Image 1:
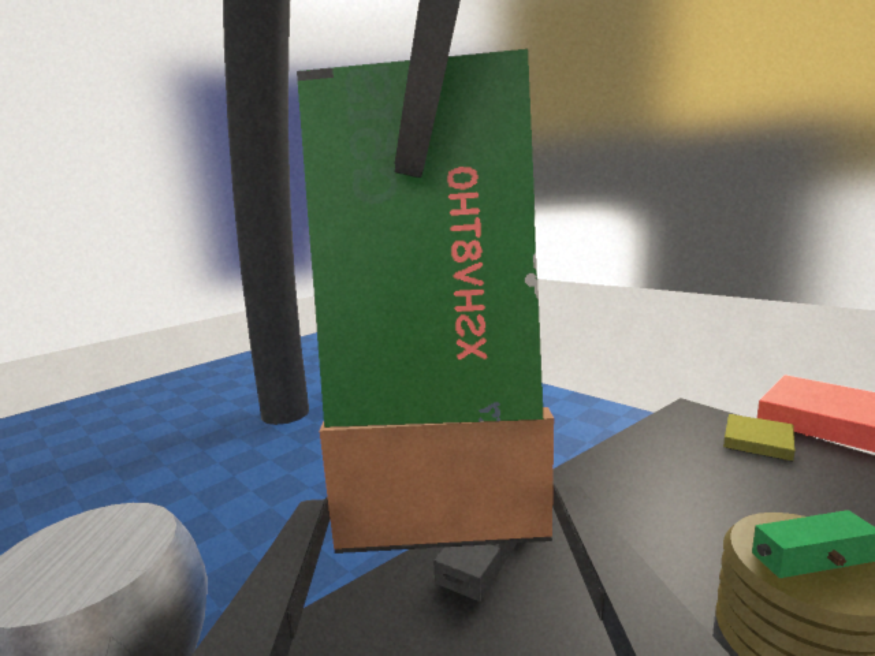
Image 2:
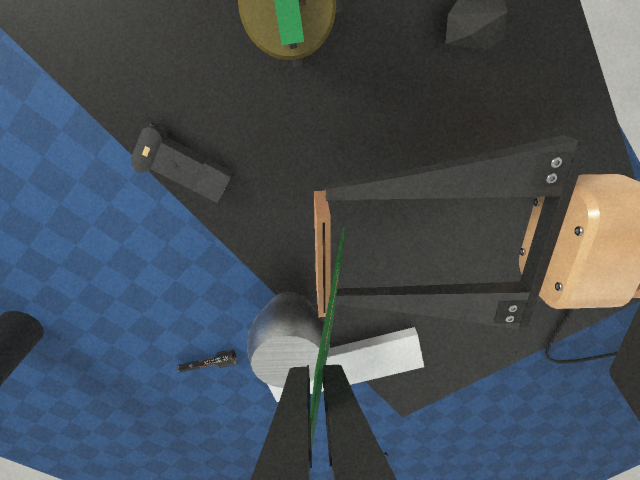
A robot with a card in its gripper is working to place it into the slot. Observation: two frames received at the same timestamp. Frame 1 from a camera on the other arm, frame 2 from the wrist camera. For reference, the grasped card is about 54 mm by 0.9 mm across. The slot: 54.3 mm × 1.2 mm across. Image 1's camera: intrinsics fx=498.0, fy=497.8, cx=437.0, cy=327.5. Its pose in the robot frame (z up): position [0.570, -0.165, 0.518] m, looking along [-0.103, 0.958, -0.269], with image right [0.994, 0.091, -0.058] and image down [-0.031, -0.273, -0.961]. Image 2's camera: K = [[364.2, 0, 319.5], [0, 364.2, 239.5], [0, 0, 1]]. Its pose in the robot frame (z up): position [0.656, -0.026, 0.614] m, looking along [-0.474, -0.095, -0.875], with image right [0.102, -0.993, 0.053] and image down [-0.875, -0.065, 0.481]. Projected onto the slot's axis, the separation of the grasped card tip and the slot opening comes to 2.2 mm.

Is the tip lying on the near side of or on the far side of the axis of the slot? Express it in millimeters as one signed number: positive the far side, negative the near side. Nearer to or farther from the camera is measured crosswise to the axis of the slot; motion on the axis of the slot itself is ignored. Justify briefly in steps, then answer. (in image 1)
Image 1: tip at (432, 423), slot at (436, 418)
Image 2: tip at (338, 274), slot at (324, 271)
Let g be the gap along the axis, d the offset away from image 1's camera, and s the offset to the right in image 1
s ≈ -1.2 mm
In image 1 it looks -1.1 mm out along the axis: 0.9 g + 0.44 d = -1.1
In image 2 it looks 6.7 mm across the axis (right is positive): -1.0 d + 0.08 s = 6.7
Solving: g = 2.1 mm, d = -6.8 mm
Answer: -6.8
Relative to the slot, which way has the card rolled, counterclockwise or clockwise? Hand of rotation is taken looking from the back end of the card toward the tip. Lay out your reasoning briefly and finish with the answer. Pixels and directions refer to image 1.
Across its tip, its midline runs from (330, 427) to (537, 419)
Matched to the slot, that would run from (327, 429) to (536, 417)
So it's rolled about 5° clockwise
Answer: clockwise
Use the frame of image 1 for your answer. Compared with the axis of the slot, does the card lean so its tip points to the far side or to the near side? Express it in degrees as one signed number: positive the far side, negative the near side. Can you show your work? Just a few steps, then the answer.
If it were straight, the card would be seen about 64° from end-on
It's seen about 75° from end-on
Its back end leans 75 - 64 = 11° to the far side, so its tip points to the near side
Answer: -11
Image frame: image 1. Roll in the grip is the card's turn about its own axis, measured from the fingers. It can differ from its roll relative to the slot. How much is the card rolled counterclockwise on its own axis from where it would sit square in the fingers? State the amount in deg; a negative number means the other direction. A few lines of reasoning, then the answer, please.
Across its tip, its midline runs from (330, 427) to (537, 419)
Square in the fingers, that would run from (327, 430) to (535, 416)
So it's rolled about 6° clockwise
Answer: -6
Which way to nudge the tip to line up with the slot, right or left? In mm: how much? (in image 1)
1.2 mm right
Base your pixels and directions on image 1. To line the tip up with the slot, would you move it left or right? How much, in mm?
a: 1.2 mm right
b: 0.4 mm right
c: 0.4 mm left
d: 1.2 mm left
a
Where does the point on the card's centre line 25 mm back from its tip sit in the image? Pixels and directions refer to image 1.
(426, 322)
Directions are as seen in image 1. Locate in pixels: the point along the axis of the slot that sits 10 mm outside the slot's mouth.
(434, 382)
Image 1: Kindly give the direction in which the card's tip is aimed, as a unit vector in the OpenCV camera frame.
[0.06, 1.00, 0.08]
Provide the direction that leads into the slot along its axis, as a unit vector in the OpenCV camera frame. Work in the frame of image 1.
[0.05, 0.96, 0.27]
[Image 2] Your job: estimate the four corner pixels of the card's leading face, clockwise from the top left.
(342, 229), (344, 230), (334, 314), (332, 313)
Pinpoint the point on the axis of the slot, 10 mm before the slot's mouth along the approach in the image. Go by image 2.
(325, 282)
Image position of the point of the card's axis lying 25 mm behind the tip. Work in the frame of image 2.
(332, 306)
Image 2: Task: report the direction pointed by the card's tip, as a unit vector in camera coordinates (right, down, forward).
[0.14, -0.48, 0.87]
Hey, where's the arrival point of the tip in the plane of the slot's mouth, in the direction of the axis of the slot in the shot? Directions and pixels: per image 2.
(337, 272)
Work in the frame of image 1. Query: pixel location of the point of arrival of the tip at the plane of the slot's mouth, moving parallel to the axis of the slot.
(432, 431)
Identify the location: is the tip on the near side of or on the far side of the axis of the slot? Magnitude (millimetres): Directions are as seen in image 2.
2.0 mm to the far side
